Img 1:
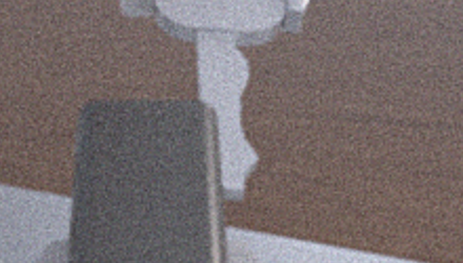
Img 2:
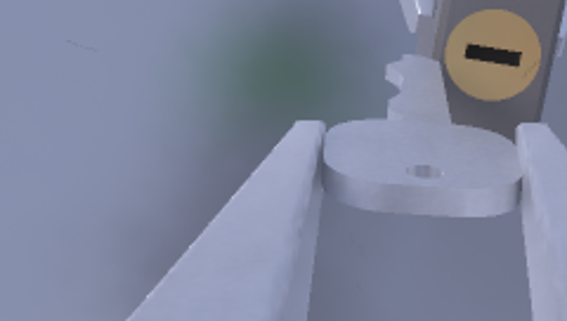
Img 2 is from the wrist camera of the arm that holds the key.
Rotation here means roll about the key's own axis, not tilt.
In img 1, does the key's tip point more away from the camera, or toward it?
Toward
